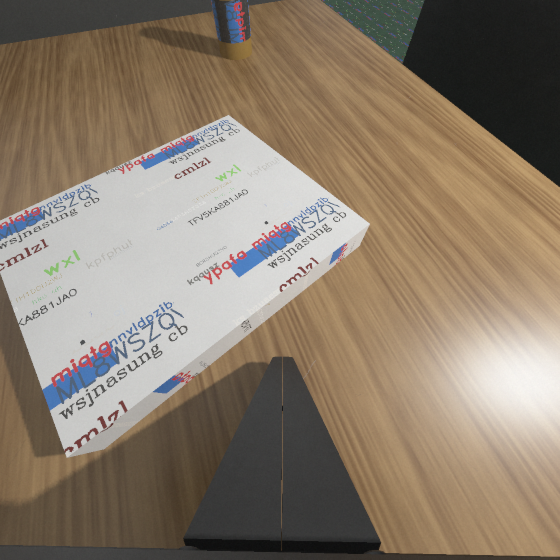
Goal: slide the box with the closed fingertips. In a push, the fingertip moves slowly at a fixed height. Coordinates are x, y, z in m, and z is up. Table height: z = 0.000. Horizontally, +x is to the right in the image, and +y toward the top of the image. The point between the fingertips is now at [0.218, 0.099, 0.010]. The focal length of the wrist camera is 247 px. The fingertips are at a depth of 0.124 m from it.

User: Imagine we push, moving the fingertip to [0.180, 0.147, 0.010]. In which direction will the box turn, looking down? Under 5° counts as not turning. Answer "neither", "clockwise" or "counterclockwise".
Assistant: neither
